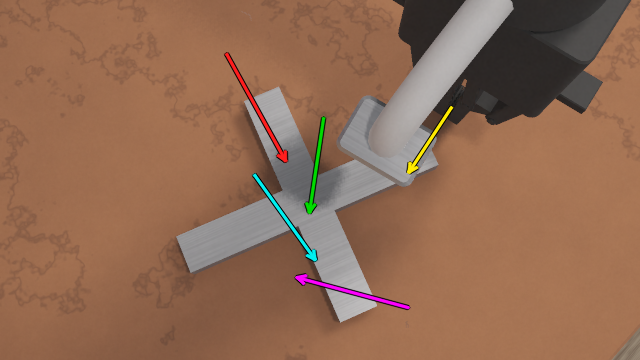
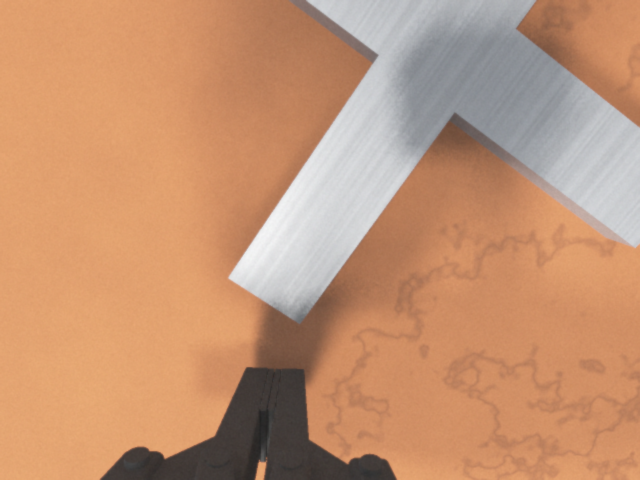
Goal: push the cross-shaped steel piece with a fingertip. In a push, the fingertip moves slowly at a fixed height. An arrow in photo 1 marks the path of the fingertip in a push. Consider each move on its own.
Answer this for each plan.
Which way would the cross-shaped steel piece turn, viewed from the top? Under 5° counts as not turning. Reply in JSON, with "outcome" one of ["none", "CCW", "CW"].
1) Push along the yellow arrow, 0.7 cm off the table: {"outcome": "CW"}
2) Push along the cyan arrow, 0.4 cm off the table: {"outcome": "CCW"}
